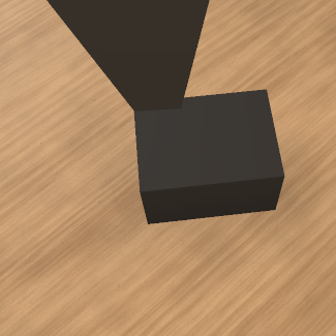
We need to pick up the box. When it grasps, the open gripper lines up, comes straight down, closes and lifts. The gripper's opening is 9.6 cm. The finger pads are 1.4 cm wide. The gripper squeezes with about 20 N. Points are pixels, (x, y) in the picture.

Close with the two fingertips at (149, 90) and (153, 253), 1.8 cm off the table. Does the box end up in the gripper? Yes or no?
Yes
